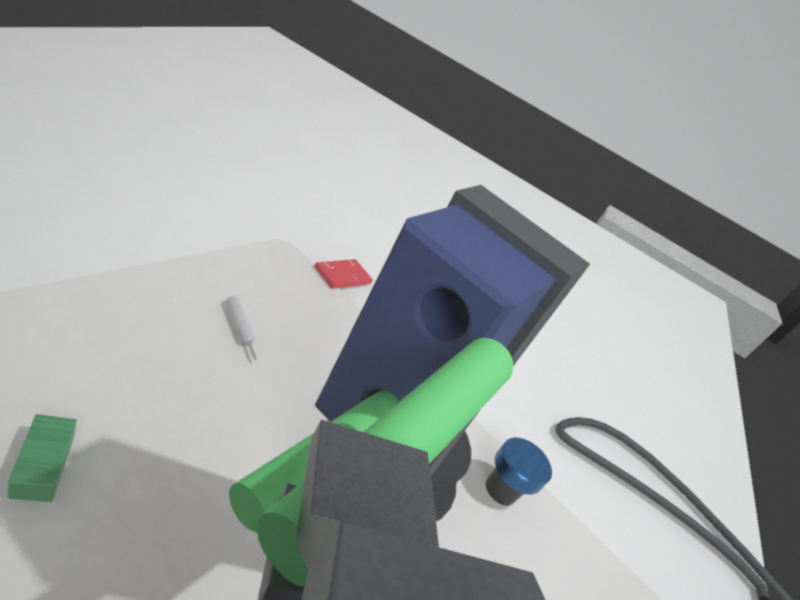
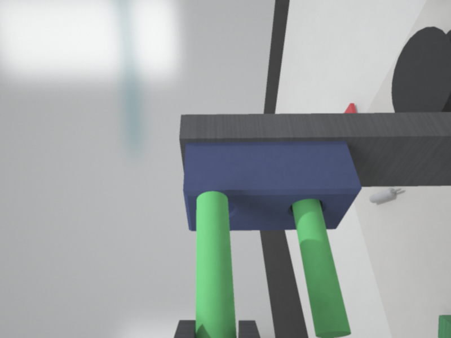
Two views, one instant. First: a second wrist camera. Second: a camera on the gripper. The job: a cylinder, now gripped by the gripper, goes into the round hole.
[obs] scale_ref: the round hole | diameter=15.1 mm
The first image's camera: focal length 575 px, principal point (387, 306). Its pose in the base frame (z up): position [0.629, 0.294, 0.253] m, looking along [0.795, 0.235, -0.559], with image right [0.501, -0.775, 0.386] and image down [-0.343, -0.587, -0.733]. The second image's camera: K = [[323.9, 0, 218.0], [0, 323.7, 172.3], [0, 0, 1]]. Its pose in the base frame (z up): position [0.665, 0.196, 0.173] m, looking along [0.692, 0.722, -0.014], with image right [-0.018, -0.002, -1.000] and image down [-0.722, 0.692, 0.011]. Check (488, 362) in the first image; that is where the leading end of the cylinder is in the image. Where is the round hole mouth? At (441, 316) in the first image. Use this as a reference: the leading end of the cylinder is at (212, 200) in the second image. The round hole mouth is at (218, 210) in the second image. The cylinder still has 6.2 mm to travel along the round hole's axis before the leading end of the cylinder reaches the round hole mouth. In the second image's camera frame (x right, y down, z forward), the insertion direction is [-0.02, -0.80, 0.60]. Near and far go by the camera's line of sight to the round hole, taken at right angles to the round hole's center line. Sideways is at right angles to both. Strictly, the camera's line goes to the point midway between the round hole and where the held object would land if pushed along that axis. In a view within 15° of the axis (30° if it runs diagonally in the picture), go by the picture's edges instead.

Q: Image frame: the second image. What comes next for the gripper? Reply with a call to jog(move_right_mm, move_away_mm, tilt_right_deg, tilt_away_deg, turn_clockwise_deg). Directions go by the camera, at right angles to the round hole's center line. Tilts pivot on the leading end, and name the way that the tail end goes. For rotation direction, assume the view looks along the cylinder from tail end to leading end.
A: jog(2.7, 18.3, -1, 3, 0)

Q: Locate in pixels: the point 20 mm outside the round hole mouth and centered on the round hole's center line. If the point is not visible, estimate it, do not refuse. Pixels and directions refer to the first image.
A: (398, 339)

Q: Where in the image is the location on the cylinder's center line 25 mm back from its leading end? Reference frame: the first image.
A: (438, 408)

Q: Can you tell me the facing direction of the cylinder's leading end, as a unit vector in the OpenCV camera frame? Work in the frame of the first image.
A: [0.56, -0.32, 0.77]

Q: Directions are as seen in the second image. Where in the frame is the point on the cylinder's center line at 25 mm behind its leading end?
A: (213, 257)

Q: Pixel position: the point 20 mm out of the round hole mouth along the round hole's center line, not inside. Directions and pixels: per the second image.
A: (219, 250)

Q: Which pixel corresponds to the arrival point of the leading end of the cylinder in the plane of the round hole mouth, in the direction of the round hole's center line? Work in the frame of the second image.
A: (212, 188)

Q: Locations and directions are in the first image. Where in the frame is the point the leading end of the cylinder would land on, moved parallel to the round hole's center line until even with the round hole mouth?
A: (499, 353)
